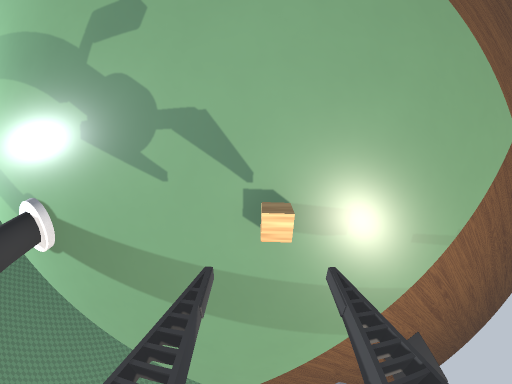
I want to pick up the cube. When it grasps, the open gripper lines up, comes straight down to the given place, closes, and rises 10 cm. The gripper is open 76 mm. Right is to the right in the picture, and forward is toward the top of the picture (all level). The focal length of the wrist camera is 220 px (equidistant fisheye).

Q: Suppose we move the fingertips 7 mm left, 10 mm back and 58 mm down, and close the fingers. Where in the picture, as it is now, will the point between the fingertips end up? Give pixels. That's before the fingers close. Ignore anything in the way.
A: [260, 243]

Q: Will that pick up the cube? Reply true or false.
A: false
